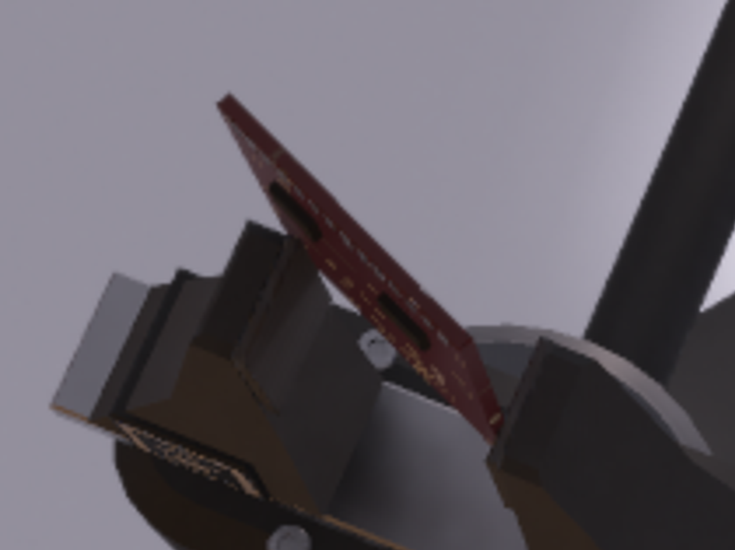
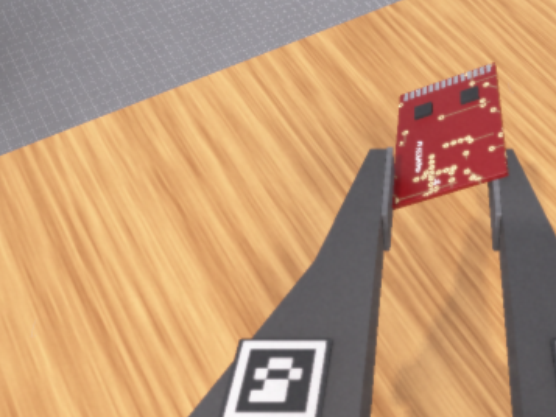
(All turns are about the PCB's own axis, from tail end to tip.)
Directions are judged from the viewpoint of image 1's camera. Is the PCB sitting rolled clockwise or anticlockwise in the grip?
Clockwise
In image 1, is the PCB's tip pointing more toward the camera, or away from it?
Toward
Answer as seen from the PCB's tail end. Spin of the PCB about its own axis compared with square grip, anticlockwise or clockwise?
Anticlockwise
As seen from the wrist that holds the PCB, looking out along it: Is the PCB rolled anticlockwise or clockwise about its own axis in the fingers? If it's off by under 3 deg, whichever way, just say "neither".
Anticlockwise
